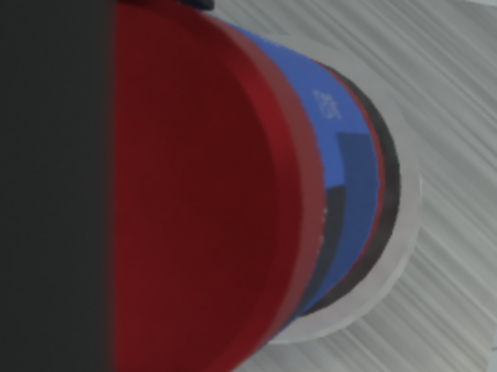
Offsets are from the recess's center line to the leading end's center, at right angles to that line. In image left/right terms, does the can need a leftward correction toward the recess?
No
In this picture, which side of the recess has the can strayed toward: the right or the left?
It has strayed toward the left.
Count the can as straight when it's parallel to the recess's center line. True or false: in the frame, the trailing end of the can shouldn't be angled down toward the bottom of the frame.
True
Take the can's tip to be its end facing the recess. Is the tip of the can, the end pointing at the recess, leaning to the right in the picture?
Yes
